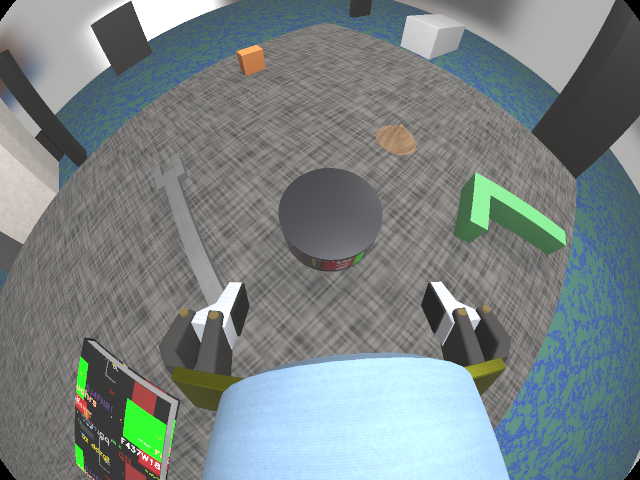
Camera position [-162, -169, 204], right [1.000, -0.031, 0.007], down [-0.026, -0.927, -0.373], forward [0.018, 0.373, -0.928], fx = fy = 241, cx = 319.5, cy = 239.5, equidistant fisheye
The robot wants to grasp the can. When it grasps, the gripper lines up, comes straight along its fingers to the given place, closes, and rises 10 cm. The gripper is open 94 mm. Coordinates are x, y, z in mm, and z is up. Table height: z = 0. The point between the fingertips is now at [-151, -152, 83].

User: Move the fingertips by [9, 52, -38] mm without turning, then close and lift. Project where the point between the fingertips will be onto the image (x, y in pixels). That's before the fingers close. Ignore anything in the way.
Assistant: [342, 232]

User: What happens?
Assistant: The fingers miss it, and close on air.

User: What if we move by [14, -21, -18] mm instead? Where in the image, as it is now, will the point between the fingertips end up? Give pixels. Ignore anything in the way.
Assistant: [360, 335]

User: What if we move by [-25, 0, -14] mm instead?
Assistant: [291, 301]

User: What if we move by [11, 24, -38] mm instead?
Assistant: [347, 270]

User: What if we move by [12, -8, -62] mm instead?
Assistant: [348, 318]
